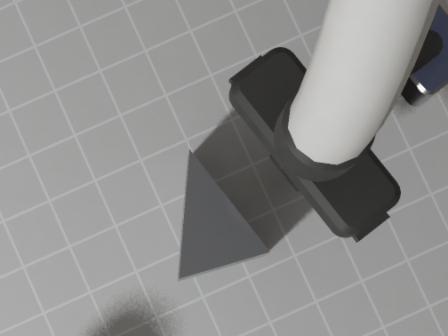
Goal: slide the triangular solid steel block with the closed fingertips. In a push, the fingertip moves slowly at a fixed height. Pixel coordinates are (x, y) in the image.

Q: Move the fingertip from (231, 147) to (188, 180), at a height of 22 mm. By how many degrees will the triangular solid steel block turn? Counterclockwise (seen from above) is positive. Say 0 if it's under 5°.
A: 23
